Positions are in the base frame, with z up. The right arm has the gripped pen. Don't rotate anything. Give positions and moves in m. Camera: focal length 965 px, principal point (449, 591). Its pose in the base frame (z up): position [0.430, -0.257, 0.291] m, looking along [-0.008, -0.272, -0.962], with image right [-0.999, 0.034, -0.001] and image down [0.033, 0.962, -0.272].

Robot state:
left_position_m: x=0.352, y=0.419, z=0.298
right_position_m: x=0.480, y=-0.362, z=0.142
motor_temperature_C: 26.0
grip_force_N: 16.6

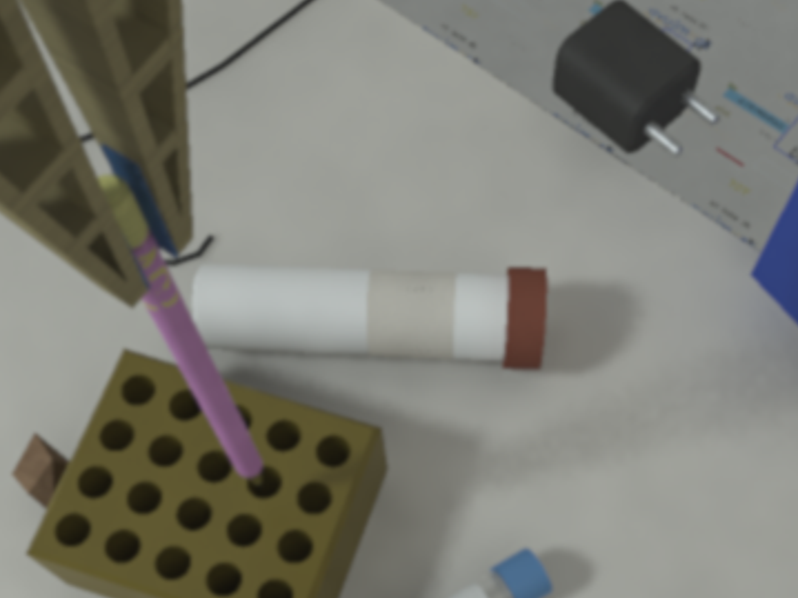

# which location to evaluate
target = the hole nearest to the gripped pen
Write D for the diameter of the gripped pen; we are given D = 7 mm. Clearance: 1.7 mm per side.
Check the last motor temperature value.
26.0 C

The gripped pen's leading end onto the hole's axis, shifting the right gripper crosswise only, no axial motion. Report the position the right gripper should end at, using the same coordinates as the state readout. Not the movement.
x=0.481, y=-0.367, z=0.142

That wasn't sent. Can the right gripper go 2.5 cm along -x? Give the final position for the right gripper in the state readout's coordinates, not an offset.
x=0.455, y=-0.362, z=0.142
